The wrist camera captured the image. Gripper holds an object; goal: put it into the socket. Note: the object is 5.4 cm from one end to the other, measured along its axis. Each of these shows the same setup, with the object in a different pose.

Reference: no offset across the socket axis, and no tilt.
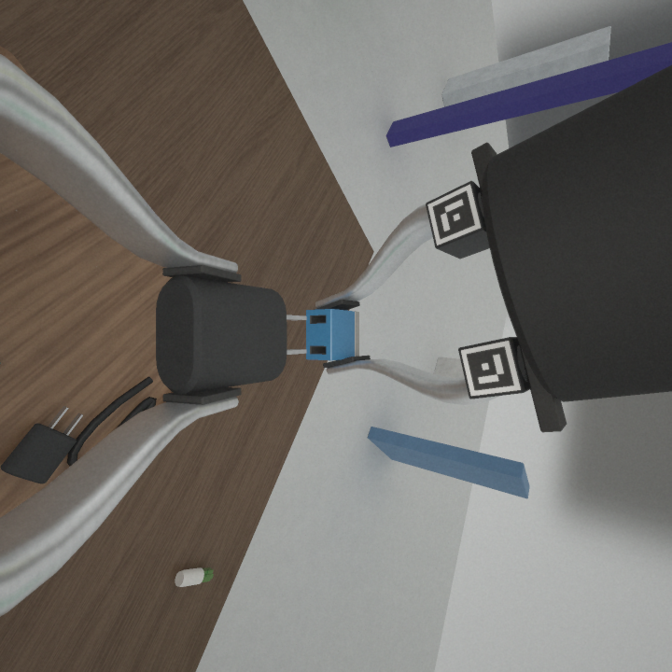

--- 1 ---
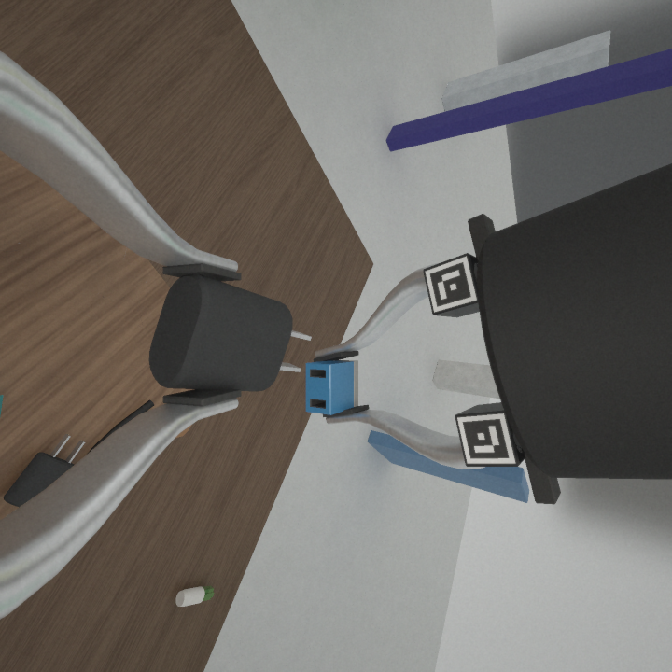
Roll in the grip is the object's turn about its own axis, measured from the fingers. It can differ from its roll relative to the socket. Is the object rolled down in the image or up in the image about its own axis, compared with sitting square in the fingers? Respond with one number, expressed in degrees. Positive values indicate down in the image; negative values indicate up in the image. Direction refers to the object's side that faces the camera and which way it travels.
16
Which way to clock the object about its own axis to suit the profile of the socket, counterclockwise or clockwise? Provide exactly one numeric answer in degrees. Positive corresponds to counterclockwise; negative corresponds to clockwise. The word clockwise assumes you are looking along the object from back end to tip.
16
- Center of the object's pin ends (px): (300, 352)
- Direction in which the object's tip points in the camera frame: [0.54, 0.15, 0.83]

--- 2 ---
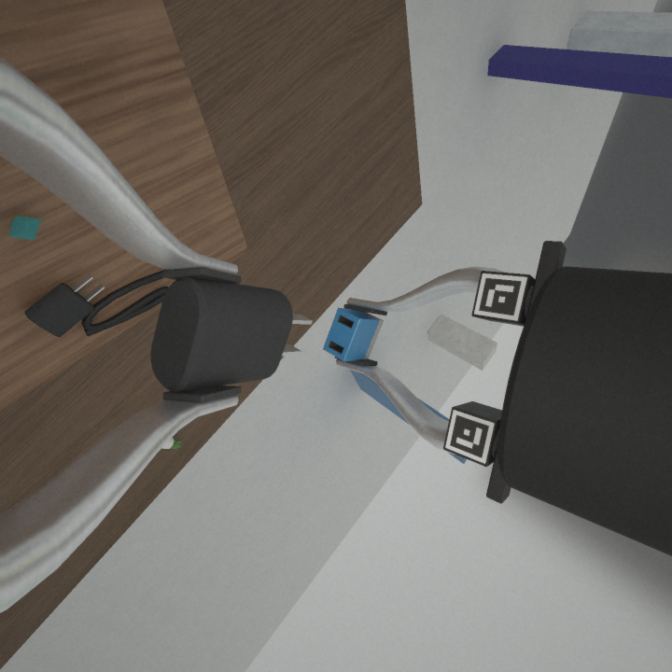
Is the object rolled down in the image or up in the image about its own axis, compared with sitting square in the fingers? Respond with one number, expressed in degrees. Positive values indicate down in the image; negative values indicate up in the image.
24
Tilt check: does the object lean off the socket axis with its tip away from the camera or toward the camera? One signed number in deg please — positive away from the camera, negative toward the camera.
0
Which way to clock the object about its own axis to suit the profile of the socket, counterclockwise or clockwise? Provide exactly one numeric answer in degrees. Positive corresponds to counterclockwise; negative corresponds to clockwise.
0
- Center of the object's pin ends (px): (301, 334)
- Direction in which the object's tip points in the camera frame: [0.55, -0.01, 0.83]

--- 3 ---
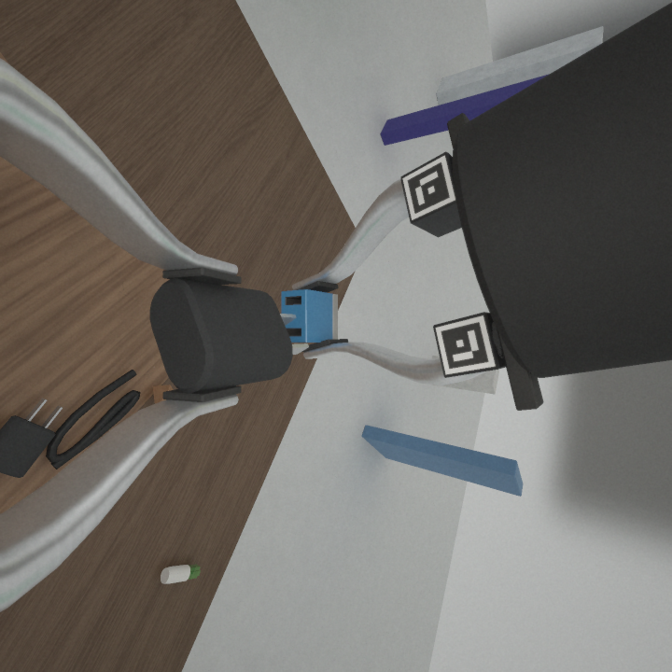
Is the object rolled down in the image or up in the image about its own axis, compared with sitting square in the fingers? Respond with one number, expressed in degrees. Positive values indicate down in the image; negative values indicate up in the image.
-27
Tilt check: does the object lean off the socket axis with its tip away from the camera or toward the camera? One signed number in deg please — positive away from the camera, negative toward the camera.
2
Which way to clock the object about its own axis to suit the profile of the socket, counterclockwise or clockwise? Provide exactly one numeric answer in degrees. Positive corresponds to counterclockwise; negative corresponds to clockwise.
-27
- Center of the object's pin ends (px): (296, 334)
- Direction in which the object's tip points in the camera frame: [0.50, -0.01, 0.87]

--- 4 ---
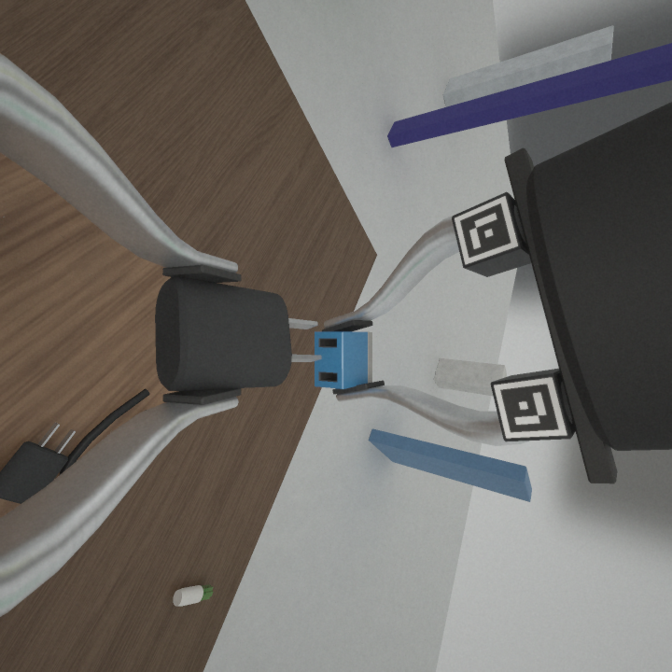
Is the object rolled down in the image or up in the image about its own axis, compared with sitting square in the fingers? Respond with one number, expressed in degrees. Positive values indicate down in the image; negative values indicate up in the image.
-13
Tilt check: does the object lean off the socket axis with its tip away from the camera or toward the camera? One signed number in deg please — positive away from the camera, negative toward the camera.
-12
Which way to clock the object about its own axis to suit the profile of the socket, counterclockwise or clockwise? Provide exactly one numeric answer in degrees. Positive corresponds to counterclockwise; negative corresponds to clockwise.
-13
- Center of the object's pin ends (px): (314, 342)
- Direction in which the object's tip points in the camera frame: [0.70, 0.06, 0.71]

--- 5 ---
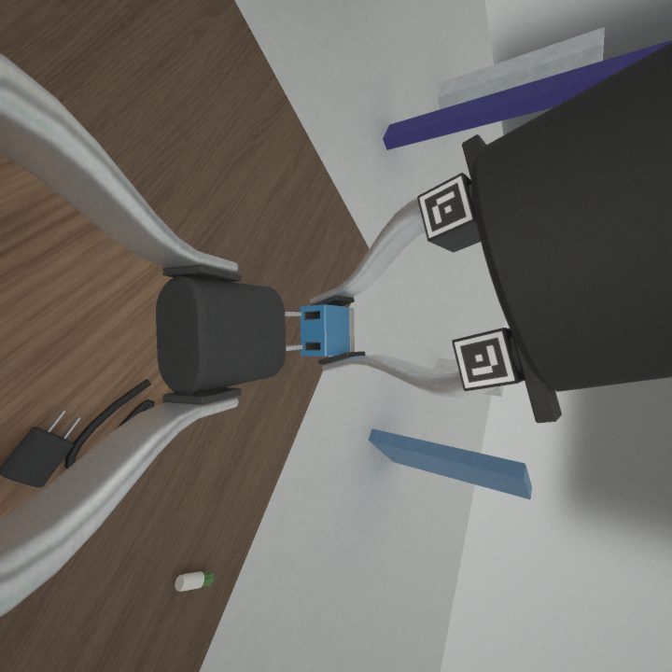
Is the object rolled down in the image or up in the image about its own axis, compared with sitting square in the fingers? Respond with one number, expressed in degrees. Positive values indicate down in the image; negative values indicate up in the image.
0
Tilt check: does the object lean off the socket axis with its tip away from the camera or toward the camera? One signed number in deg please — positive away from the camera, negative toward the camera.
4
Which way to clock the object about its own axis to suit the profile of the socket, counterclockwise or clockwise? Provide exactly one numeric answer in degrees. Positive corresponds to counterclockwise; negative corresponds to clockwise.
1
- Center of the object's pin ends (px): (295, 330)
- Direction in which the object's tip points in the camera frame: [0.49, -0.04, 0.87]
